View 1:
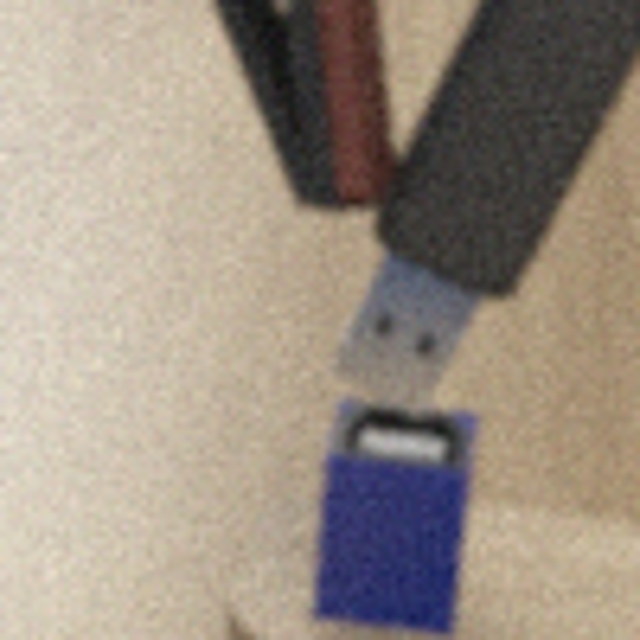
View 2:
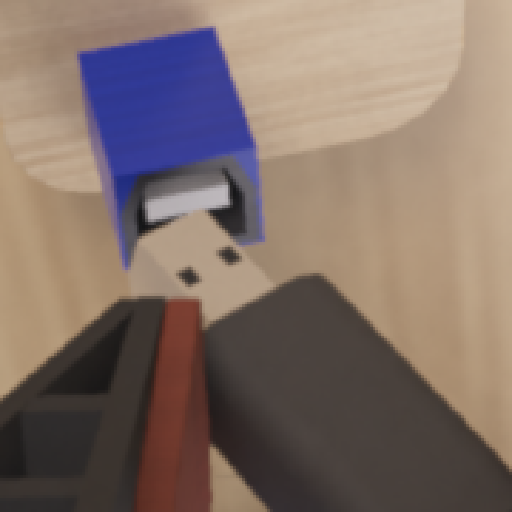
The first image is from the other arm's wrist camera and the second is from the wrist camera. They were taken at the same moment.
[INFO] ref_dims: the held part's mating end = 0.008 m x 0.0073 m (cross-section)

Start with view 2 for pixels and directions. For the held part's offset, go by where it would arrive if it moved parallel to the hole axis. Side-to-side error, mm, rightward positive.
-2.3 mm
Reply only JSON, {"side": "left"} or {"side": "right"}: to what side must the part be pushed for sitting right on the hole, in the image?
{"side": "right"}
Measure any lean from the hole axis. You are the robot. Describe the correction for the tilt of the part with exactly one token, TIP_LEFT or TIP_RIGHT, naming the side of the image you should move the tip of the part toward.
TIP_RIGHT
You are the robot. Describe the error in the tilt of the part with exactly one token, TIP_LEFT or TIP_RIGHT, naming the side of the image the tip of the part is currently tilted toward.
TIP_LEFT
